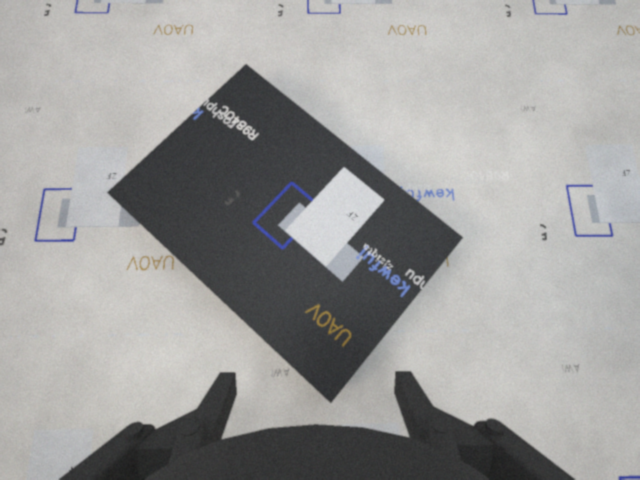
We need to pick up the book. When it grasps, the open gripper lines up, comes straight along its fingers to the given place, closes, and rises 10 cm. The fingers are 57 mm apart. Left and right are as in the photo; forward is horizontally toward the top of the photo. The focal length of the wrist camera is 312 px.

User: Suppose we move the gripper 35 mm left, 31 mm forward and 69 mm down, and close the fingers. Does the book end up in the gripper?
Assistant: No

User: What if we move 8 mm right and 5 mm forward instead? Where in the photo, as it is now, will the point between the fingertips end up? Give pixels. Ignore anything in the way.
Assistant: (338, 366)

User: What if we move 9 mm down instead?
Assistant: (315, 377)
